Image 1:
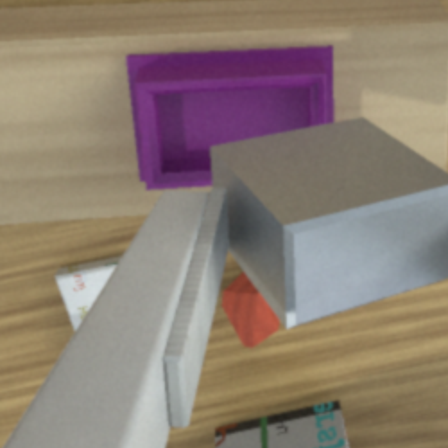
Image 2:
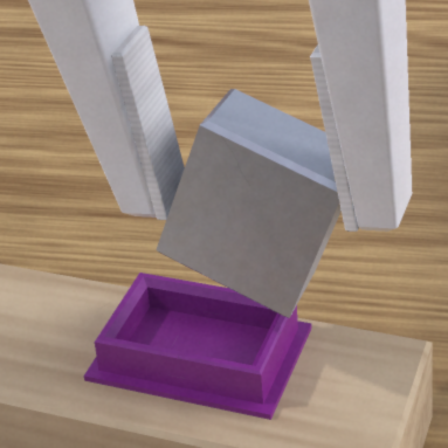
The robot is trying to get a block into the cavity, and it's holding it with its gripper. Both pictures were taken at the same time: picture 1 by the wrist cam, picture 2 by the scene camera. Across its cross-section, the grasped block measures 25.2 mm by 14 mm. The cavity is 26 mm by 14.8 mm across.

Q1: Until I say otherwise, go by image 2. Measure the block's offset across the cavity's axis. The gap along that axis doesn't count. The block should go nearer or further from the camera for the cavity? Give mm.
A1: Further, 3 mm.
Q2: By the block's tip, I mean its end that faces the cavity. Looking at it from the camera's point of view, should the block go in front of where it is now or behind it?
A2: behind
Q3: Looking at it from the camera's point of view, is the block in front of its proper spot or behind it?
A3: front
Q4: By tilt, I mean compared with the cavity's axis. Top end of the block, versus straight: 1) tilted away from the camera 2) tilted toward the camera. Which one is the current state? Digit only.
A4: 2
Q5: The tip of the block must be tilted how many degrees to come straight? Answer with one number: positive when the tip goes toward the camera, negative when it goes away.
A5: +4.2°
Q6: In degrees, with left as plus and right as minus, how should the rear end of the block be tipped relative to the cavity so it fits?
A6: +20.5°
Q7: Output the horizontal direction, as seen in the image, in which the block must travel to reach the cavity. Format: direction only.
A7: left
